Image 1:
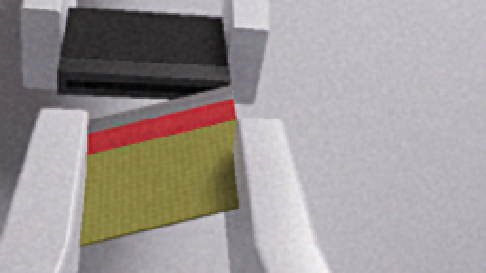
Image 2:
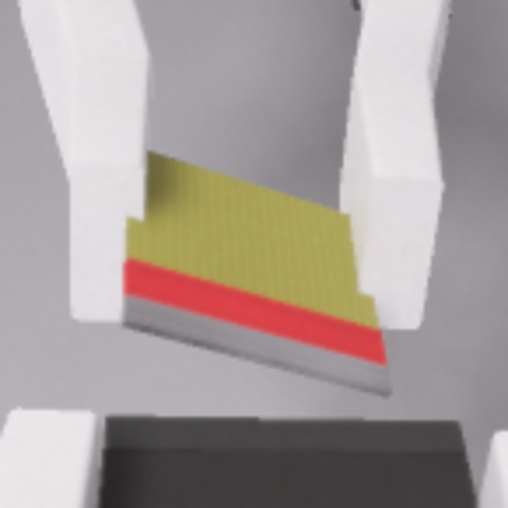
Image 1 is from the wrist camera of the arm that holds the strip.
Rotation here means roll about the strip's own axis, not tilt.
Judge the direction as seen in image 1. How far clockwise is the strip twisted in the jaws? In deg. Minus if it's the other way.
-19
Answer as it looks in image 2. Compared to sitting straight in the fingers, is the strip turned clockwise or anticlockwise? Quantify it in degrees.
clockwise, 19°
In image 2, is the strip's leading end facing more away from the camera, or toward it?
toward
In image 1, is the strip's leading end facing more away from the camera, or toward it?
away
